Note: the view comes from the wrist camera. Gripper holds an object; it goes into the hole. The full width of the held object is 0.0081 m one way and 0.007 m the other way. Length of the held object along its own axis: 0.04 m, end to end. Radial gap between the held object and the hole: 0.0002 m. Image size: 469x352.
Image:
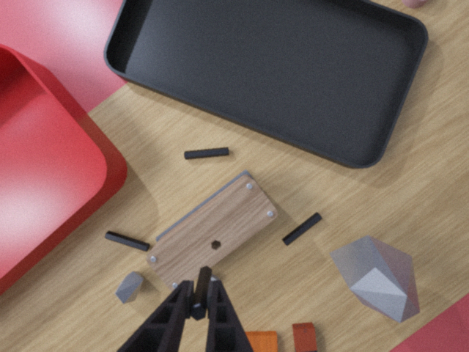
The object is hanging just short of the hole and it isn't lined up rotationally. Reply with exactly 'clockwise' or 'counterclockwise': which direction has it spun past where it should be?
clockwise
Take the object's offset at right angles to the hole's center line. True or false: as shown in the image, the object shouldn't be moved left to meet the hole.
True
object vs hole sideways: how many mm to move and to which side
4 mm, right
